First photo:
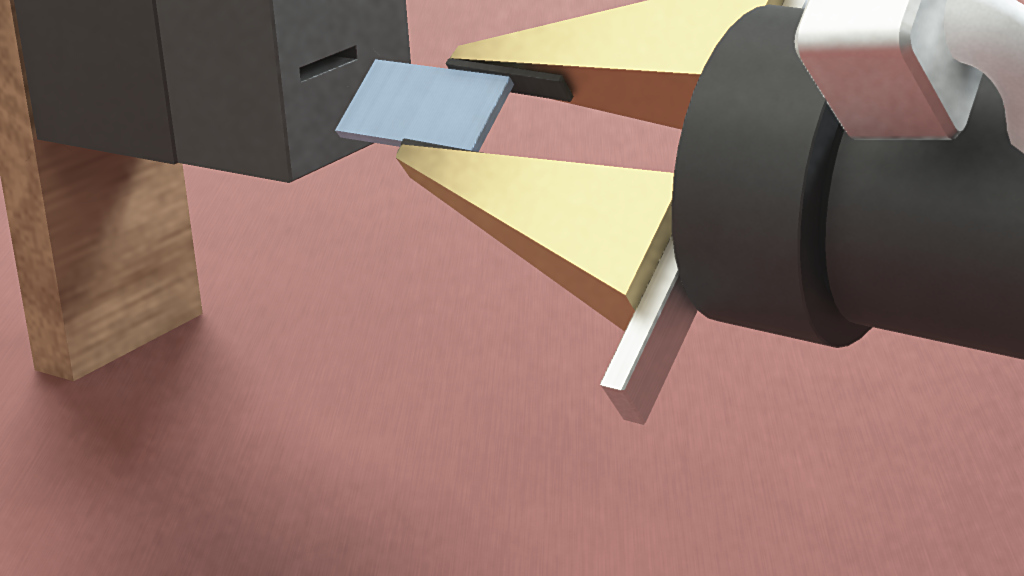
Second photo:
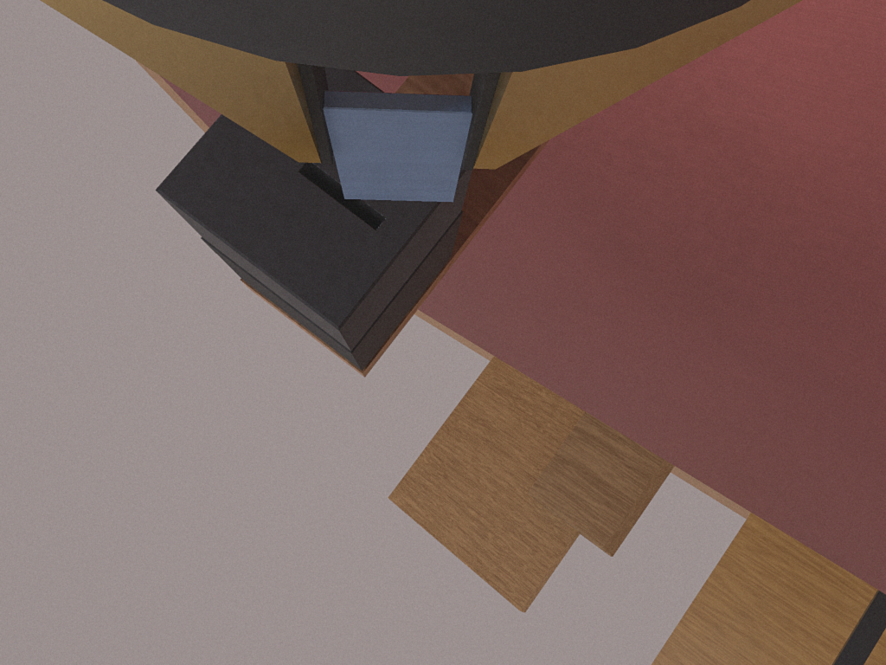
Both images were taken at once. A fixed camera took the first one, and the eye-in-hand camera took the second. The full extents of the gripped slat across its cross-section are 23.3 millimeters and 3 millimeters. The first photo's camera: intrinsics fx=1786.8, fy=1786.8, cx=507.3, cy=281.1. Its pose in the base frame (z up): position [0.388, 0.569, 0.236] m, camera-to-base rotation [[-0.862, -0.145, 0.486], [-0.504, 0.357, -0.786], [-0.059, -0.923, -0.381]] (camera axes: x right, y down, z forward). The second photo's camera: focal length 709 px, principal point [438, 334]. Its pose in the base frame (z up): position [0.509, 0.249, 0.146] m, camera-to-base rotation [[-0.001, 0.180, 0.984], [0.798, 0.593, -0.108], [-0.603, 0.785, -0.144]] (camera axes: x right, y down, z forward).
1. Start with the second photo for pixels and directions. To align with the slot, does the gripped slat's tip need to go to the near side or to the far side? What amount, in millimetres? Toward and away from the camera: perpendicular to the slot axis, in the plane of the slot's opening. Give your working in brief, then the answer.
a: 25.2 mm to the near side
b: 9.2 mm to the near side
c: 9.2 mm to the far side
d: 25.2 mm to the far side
The second photo: leading end at [399, 193], slot at [342, 194]
The first photo: leading end at [357, 98], slot at [329, 63]
Let g be the gap along the axis, d the offset away from the second photo's camera, and s the offset to the right in the second photo
s ≈ 13.0 mm
In the second photo it looks -2.5 mm out along the axis: 0.34 g + 0.94 d - 0.1 s = -2.5
In the first photo it looks 8.3 mm out along the axis: 0.78 g + 0.57 d - 0.27 s = 8.3
Solving: g = 21.8 mm, d = -9.2 mm
Final answer: c
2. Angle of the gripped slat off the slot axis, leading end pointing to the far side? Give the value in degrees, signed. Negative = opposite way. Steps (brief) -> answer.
If it were straight, the gripped slat would be seen about 19° from end-on
It's seen about 19° from end-on
Its back end leans 19 - 19 = 0°
Final answer: 0
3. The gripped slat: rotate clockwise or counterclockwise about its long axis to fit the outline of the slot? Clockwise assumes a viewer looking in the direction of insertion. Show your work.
Across its leading end, its midline runs from [344, 192] to [453, 195]
Matched to the slot, that would run from [356, 161] to [442, 226]
So it's rolled about 36° counterclockwise
Final answer: Clockwise
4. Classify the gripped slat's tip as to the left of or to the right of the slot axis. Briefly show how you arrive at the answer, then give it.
Leading end at [399, 193], slot at [342, 194]
Gap along the axis ≈ 22.1 mm
Pushed straight in, it lands at [399, 224]
Its miss has a component of 52.9 px right
Scale that way ≈ 4.07 px/mm
Offset = 52.9 / 4.07 = 13.0 mm
Final answer: Right
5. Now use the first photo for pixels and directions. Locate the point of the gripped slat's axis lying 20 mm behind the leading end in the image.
[419, 106]
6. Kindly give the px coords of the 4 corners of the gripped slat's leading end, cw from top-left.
[374, 59], [379, 66], [339, 137], [334, 130]
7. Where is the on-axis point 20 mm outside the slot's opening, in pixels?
[387, 71]
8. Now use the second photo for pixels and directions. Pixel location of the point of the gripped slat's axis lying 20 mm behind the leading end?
[398, 157]
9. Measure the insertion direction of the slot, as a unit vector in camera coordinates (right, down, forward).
[-0.05, 0.14, 0.99]
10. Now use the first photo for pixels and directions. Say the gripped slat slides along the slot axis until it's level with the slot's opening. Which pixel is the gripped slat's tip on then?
[292, 88]
